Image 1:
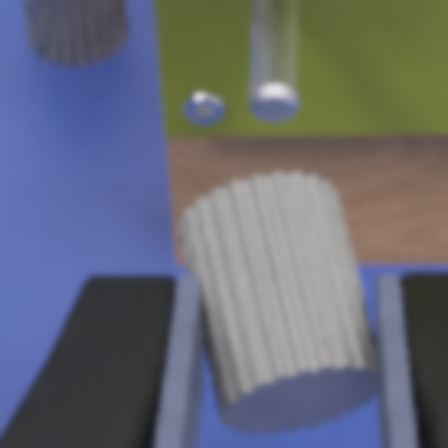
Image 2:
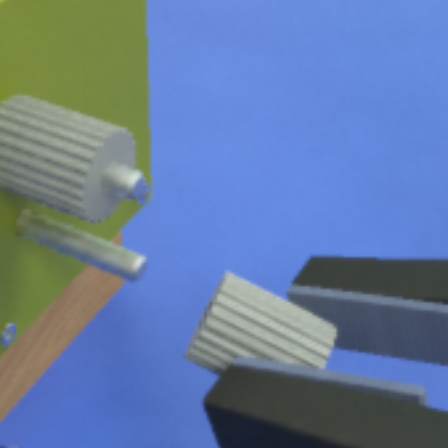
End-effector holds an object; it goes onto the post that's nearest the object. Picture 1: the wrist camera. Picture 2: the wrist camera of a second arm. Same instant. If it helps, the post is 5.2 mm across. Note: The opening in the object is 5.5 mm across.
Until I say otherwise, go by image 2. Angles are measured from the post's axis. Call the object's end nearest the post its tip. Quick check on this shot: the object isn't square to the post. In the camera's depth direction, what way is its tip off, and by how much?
Toward the camera, 24°
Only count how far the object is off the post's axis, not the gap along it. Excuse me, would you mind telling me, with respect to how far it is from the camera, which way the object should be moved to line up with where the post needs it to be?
Nearer the camera
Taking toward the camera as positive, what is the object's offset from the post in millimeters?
-0.8 mm
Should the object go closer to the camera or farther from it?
Closer
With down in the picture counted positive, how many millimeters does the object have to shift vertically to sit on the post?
-2.8 mm
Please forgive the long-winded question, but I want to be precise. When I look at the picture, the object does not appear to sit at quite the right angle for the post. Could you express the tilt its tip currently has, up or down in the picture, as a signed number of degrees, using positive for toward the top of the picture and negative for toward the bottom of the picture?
+4°
